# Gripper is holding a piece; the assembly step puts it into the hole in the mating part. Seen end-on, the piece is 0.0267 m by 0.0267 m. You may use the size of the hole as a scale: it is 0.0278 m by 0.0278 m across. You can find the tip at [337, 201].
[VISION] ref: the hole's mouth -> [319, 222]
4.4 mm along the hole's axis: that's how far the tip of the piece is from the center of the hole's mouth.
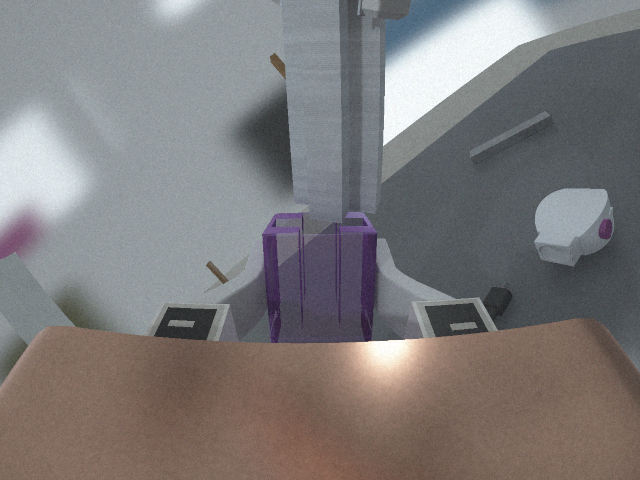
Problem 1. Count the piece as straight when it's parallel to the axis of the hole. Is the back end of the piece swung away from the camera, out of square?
No

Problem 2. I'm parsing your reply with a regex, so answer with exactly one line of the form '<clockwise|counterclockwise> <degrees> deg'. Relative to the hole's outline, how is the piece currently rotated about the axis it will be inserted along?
clockwise 19 deg

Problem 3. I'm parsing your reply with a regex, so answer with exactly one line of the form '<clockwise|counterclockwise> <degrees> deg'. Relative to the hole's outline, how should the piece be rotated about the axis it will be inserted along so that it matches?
counterclockwise 19 deg

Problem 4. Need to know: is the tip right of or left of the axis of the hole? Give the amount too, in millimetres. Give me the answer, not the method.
Right, 5.8 mm

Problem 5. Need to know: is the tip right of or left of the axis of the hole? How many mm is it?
Right, 5.8 mm

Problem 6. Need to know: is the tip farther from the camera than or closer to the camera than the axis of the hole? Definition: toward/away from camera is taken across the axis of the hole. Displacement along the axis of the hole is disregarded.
Farther

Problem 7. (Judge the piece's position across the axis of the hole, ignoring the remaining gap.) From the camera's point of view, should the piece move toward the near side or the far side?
Toward the near side.

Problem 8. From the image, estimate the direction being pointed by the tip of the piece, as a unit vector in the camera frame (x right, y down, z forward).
[0.03, 0.84, 0.55]

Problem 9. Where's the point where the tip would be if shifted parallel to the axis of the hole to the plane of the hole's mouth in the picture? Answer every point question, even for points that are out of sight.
[337, 214]

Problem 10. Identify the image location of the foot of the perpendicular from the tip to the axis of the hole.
[319, 207]
